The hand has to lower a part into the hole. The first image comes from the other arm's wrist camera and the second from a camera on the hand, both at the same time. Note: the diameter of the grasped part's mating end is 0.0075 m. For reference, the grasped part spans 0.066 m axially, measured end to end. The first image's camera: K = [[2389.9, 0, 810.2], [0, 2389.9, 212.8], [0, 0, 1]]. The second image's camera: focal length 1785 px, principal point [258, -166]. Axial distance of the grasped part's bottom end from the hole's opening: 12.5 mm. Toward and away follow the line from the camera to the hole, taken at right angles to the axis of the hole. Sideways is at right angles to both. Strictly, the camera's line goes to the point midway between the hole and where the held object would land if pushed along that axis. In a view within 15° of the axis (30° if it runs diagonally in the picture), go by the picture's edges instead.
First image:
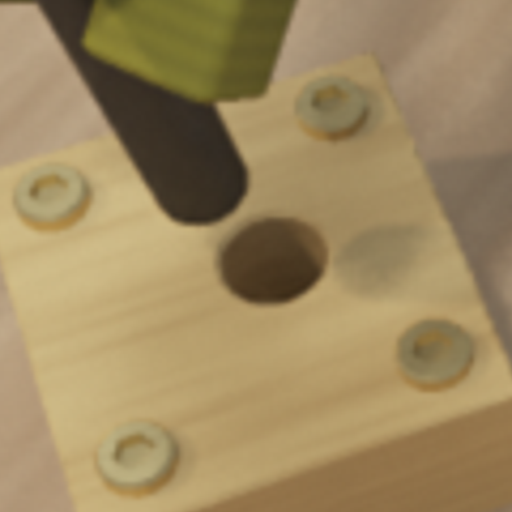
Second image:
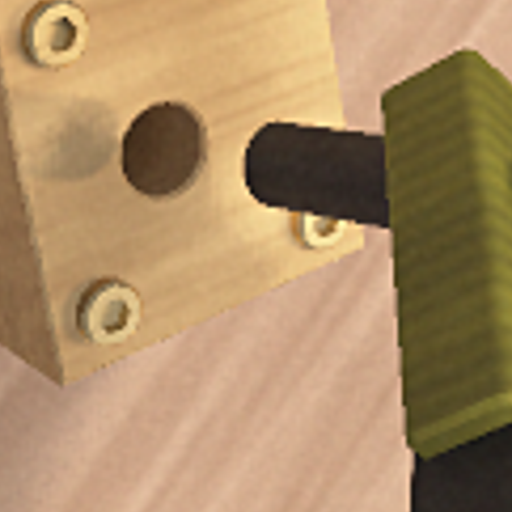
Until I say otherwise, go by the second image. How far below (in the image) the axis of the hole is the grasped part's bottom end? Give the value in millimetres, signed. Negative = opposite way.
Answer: -2.6
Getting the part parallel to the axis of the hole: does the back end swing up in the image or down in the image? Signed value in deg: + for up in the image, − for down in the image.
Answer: -8
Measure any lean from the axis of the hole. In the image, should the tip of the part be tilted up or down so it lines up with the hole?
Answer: up
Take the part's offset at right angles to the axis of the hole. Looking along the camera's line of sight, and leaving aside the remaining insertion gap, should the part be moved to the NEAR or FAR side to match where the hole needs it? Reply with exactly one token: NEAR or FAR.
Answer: NEAR
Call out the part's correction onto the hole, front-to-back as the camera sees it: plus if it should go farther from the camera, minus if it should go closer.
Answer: -2.7 mm
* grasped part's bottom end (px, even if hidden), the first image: [203, 187]
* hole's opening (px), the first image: [273, 257]
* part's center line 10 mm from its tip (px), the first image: [168, 124]
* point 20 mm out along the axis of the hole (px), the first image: [232, 110]
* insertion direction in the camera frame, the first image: [-0.03, 0.57, 0.82]
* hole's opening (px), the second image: [164, 150]
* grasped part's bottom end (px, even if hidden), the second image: [272, 163]
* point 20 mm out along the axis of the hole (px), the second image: [287, 203]
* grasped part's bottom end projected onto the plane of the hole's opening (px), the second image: [197, 133]
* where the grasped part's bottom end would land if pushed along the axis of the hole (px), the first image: [230, 275]
